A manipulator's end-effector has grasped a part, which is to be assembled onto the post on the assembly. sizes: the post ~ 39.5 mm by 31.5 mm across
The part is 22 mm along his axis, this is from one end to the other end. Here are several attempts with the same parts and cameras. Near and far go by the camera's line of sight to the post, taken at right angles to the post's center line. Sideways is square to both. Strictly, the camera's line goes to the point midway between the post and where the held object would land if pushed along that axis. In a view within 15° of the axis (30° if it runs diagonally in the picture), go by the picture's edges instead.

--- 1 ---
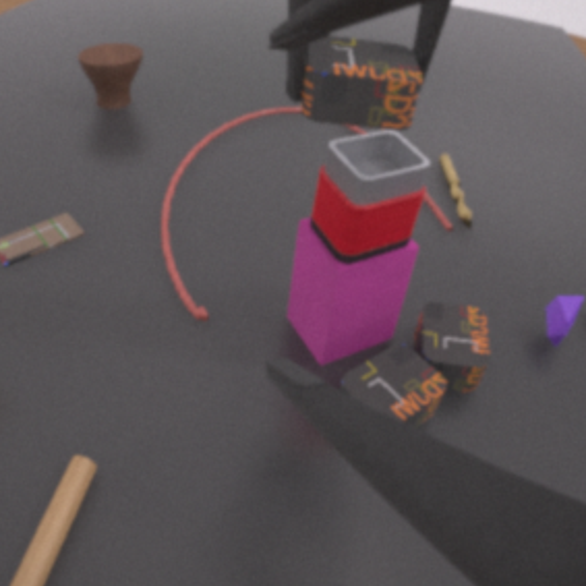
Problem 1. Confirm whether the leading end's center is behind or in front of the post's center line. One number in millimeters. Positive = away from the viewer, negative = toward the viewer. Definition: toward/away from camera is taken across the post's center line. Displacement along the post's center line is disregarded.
-6.9
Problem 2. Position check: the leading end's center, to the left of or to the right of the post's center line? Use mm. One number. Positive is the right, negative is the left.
-14.9

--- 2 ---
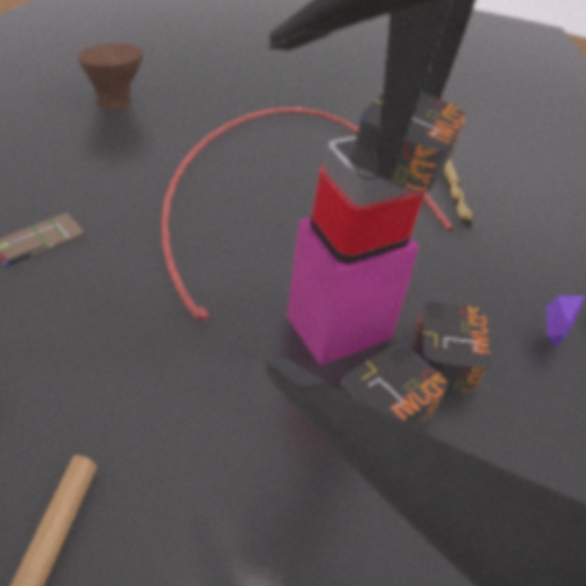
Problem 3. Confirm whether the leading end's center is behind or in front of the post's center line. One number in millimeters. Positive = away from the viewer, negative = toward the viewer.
-3.8
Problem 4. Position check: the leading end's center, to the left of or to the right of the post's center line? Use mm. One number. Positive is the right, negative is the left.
+10.6

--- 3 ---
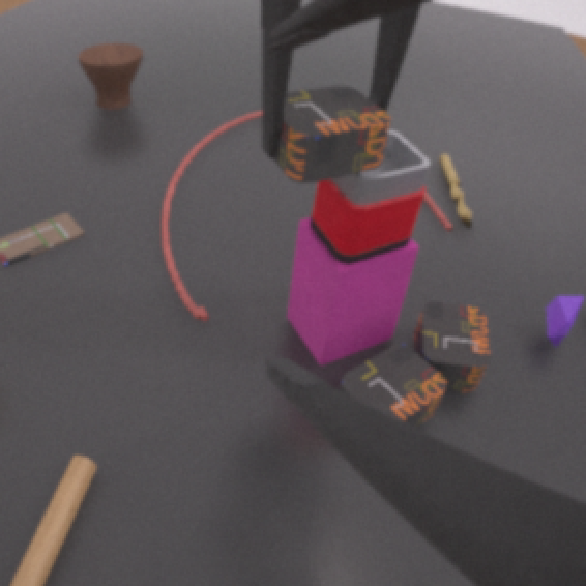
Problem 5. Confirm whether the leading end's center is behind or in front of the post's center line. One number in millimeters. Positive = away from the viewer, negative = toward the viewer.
-12.7
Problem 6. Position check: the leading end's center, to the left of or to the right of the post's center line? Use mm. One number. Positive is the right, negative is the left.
-24.9

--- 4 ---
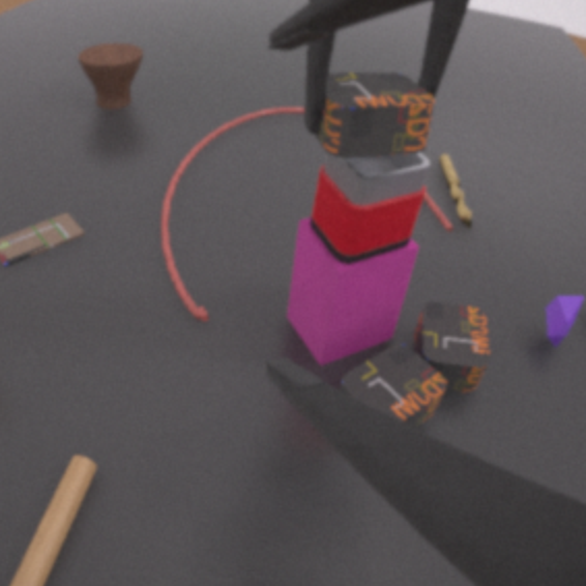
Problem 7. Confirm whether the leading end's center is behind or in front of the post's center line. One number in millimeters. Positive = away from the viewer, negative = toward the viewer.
-8.3
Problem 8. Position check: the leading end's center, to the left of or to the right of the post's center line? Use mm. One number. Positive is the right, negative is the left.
-7.5

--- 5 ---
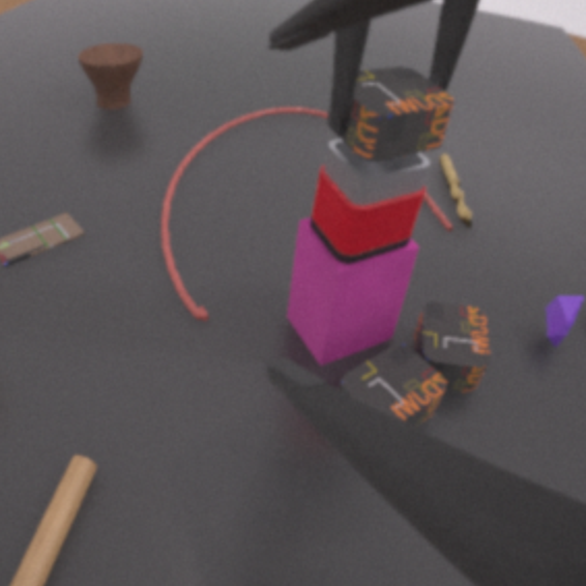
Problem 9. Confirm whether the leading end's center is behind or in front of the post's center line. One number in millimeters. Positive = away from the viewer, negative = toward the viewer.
0.0
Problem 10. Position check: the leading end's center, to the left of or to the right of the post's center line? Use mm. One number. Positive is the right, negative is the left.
0.0

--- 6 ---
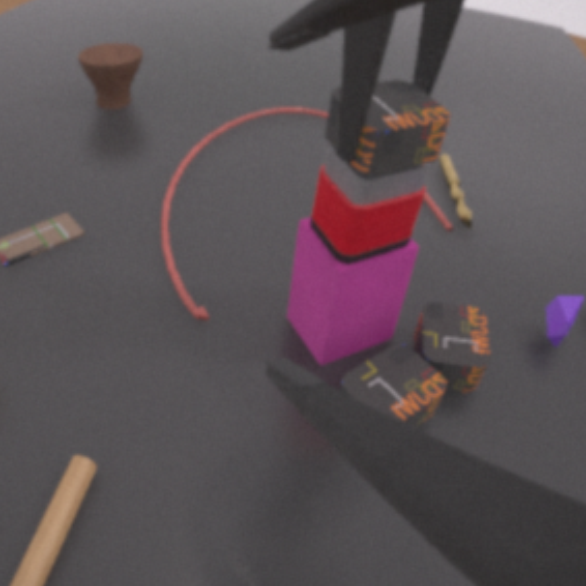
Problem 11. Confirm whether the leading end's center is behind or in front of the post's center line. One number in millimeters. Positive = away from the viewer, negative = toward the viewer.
-0.1
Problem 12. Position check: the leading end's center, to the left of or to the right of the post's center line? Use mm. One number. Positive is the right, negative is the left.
+0.1

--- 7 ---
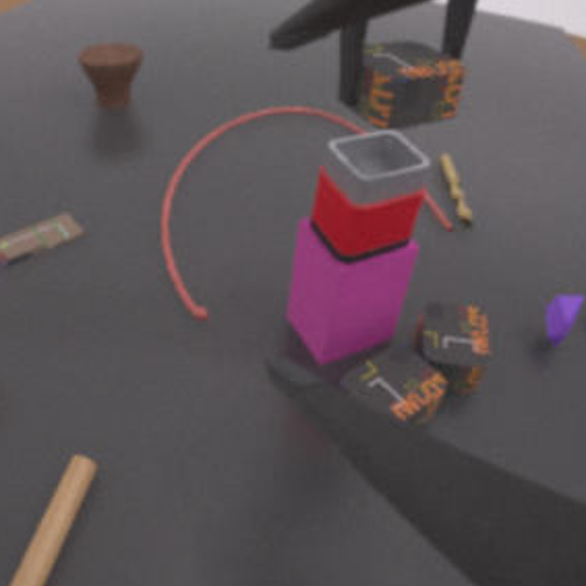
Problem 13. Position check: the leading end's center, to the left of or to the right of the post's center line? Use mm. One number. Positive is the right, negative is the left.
+2.6

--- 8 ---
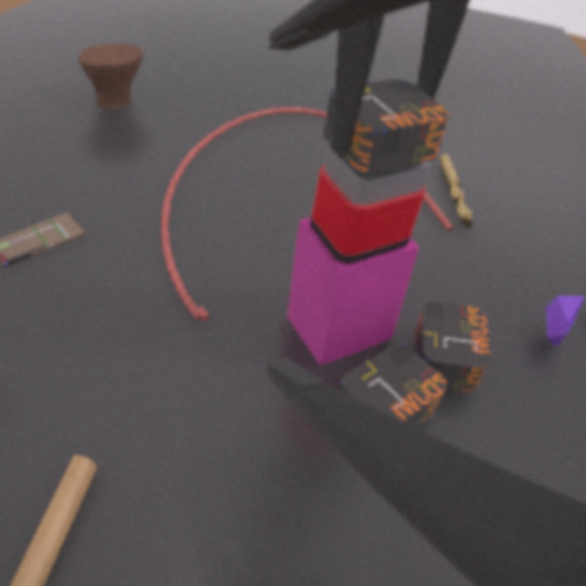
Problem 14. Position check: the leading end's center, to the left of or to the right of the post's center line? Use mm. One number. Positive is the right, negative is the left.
-0.5
